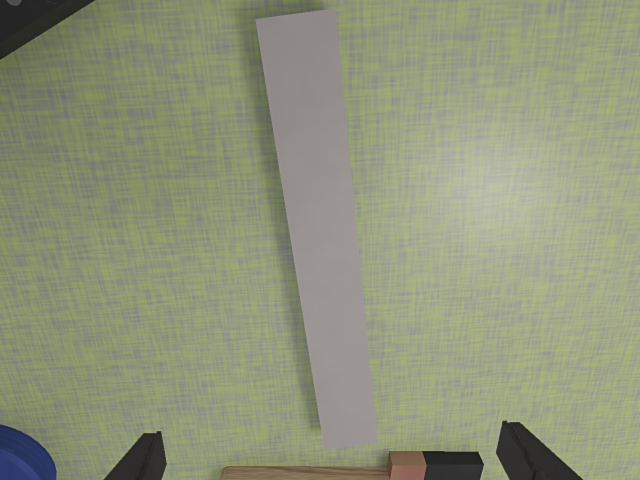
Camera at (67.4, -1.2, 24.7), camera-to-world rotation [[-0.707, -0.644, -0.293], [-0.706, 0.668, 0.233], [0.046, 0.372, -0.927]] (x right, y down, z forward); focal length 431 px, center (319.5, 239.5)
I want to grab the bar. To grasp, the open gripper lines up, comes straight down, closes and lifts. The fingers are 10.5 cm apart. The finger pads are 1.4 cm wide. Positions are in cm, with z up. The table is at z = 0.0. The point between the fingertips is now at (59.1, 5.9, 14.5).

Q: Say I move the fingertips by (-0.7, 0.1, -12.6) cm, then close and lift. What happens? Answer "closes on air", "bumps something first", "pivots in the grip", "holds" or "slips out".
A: closes on air

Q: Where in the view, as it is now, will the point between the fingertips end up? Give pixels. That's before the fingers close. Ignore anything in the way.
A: (325, 275)

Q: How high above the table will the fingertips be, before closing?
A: 1.9 cm

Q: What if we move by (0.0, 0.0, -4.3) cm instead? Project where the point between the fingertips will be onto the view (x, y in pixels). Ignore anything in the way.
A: (326, 356)

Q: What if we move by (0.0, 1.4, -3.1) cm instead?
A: (303, 396)

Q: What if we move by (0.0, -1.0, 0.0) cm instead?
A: (358, 423)

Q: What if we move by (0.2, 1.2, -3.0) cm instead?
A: (301, 394)

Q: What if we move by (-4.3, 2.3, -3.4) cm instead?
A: (360, 460)

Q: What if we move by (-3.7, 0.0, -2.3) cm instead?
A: (396, 442)

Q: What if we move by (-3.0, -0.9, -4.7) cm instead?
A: (390, 376)

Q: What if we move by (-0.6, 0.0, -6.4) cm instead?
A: (332, 335)
